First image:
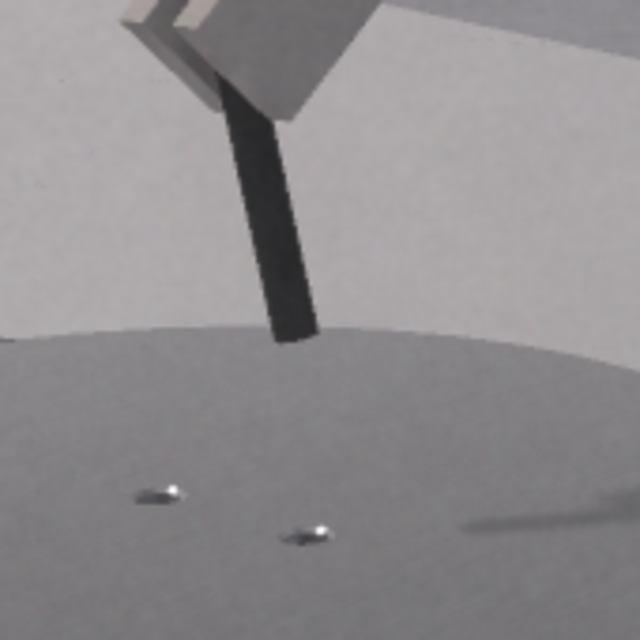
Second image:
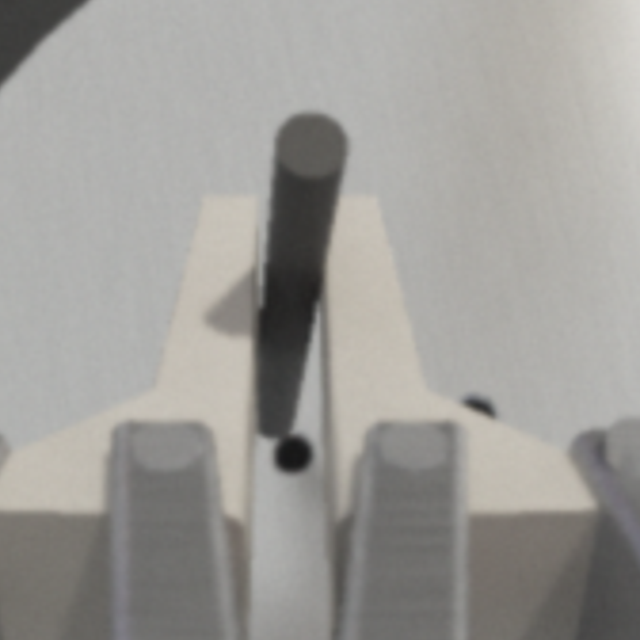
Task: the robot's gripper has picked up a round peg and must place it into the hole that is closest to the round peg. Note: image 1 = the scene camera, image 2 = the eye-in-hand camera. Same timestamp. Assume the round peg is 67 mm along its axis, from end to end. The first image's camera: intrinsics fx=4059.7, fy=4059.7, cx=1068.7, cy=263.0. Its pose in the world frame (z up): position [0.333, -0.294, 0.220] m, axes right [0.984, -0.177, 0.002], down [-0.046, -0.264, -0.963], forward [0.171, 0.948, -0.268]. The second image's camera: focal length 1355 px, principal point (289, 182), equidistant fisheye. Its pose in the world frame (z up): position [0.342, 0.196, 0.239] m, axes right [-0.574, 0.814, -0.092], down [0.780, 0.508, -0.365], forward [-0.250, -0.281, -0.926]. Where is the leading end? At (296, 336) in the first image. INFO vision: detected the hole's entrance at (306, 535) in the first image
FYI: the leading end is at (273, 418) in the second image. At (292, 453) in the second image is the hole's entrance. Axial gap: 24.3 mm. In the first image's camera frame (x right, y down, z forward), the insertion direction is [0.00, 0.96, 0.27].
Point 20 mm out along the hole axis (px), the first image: (297, 372)
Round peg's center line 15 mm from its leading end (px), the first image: (269, 212)
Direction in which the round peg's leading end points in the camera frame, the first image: [0.16, 0.96, 0.23]
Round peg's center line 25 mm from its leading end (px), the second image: (283, 345)
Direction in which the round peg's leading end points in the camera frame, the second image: [-0.05, 0.45, 0.89]
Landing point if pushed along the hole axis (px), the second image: (292, 454)
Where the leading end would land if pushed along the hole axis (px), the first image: (306, 535)
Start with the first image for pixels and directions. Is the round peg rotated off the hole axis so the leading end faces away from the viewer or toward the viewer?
Toward
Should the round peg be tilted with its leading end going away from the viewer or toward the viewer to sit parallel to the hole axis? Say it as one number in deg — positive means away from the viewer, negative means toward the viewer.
3.9
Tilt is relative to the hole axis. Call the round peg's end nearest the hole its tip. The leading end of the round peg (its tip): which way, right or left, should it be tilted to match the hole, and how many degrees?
Left, 9.0°
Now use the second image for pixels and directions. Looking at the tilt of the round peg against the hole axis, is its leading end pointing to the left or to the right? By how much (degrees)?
8.2° left
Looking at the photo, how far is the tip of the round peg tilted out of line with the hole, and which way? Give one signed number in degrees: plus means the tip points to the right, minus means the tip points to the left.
-8.2°
